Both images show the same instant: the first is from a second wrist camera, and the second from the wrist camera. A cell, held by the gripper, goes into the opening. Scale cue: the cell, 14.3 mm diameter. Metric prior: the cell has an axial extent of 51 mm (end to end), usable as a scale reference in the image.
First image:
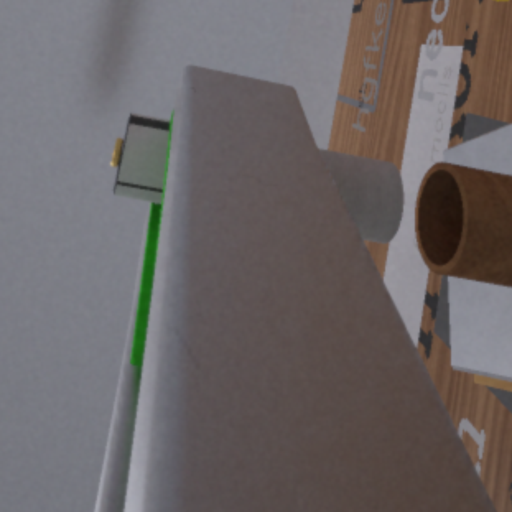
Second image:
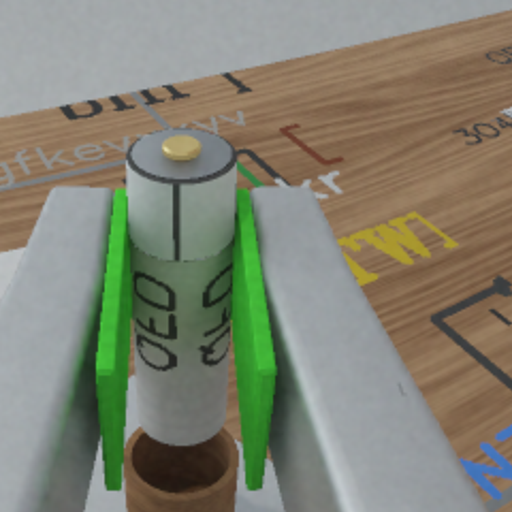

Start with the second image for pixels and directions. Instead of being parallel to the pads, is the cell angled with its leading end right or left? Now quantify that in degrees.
0 degrees
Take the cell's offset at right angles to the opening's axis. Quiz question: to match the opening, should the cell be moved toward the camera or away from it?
Toward it
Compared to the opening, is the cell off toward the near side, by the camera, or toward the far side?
Toward the far side, 1 mm.
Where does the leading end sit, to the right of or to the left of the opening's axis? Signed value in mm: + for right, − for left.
0
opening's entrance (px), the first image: (439, 216)
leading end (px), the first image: (388, 202)
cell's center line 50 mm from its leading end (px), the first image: (120, 152)
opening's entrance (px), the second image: (181, 455)
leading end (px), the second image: (181, 414)
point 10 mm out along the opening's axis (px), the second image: (181, 417)
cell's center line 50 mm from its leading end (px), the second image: (181, 152)
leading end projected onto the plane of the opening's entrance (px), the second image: (181, 450)
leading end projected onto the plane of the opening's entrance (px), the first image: (437, 211)
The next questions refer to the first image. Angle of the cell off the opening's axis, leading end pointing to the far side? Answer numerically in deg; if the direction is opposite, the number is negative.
0
